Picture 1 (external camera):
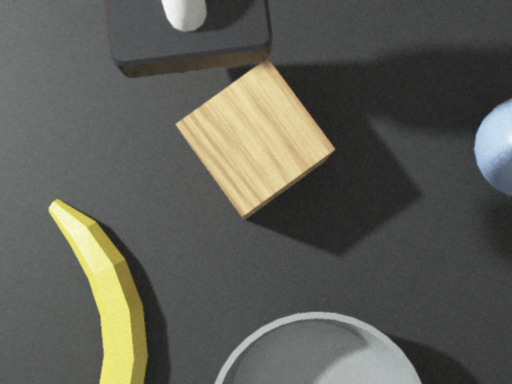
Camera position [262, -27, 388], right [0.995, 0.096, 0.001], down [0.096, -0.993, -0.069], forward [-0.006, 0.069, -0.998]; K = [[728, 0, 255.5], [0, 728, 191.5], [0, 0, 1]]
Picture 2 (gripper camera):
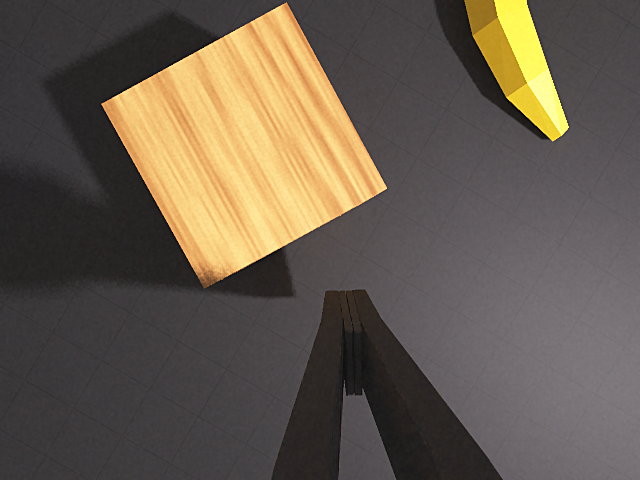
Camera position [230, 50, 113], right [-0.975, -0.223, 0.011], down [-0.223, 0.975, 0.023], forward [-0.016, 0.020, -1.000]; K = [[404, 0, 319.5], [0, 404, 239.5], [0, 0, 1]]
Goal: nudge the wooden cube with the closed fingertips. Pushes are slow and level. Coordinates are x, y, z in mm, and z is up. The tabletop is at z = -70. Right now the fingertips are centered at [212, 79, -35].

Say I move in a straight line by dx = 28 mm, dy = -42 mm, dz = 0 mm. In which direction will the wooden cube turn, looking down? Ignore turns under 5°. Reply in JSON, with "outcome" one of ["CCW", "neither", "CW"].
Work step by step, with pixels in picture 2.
The push goes from [345, 318] to [297, 188].
In picture 2, it goes mostly up.
The center of mass is at [259, 163].
The push's line passes right of the center of mass.
Pushing up, right of the center of mass, turns it counterclockwise.
Answer: {"outcome": "CCW"}
